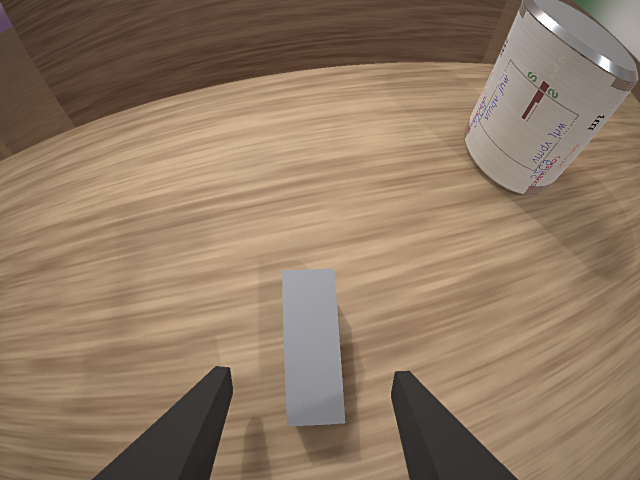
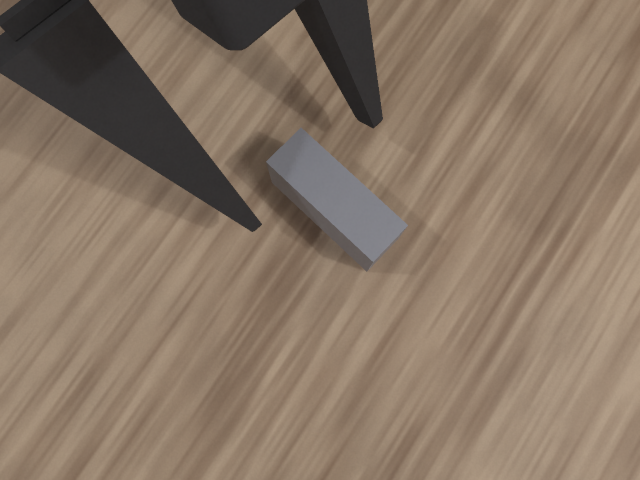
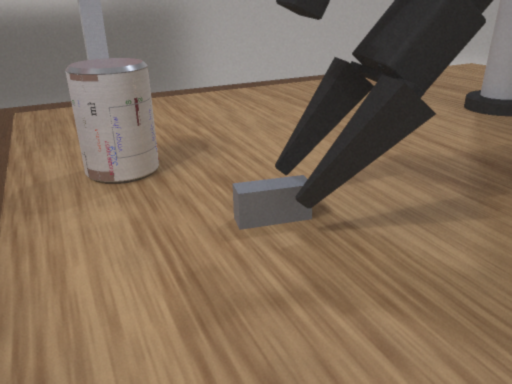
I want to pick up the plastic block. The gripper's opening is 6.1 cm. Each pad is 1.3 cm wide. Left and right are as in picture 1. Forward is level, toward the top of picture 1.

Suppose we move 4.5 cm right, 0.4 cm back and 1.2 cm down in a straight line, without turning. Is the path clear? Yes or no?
No
